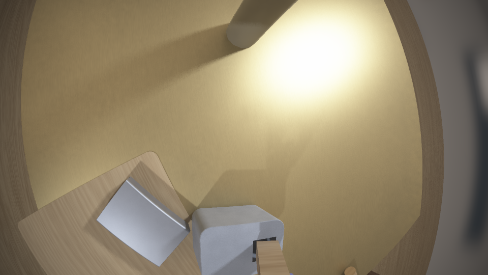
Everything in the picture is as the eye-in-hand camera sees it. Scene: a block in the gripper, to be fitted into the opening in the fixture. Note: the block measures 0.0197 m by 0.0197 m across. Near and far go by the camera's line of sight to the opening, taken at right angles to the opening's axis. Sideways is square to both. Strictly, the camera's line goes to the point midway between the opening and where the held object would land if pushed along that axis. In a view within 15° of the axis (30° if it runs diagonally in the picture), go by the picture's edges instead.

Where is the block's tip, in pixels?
(267, 249)
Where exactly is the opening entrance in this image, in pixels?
(264, 249)
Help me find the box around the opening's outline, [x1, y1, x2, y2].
[252, 236, 276, 262]
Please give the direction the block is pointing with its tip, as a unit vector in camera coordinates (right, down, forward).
[0.01, 0.00, 1.00]
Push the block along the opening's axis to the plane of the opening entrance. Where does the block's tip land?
(265, 248)
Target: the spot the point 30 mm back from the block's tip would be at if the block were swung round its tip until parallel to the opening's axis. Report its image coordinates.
(284, 265)
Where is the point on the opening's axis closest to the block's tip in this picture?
(266, 251)
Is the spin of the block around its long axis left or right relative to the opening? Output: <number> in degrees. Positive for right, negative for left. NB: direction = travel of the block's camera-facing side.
-2
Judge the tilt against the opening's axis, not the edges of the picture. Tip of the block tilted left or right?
Right
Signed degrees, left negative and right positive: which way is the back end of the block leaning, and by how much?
-17°
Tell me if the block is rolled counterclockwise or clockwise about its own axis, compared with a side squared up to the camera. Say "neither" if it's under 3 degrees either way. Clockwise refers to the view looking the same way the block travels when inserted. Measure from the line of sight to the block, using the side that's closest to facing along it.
clockwise
